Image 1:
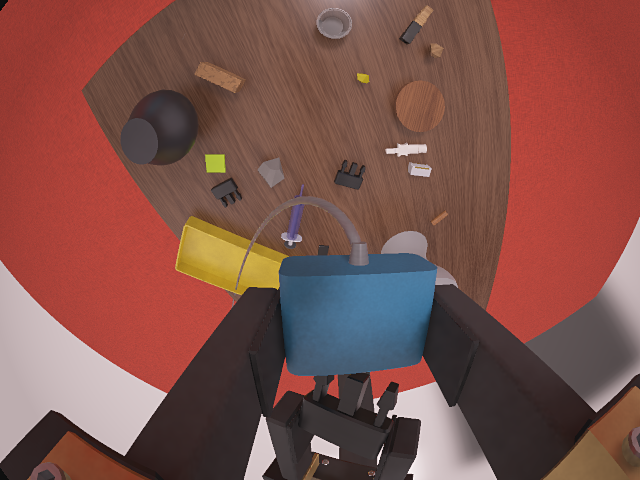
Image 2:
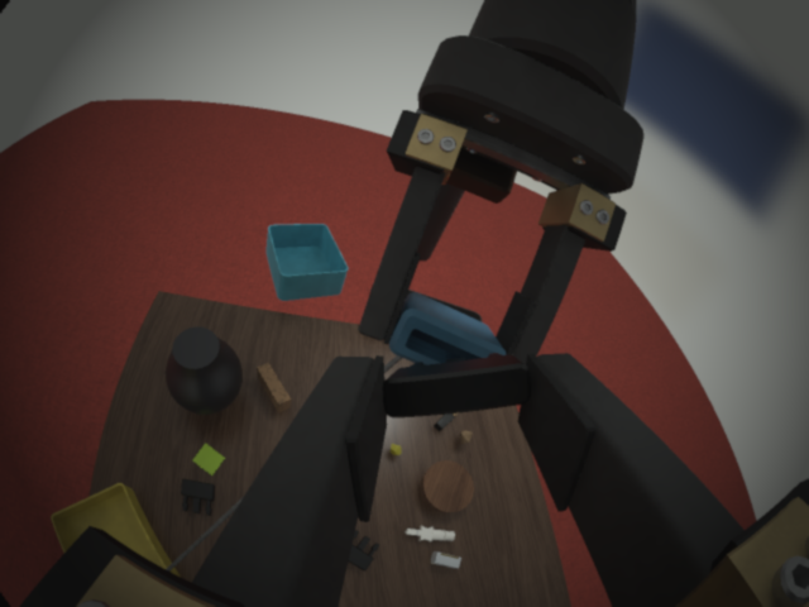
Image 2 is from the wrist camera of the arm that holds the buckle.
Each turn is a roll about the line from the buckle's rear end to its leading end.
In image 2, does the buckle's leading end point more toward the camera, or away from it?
Away
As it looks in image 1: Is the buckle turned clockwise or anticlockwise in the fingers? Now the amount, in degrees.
Clockwise, 7 degrees
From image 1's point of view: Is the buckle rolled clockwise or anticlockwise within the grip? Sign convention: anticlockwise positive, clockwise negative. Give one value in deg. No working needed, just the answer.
-7
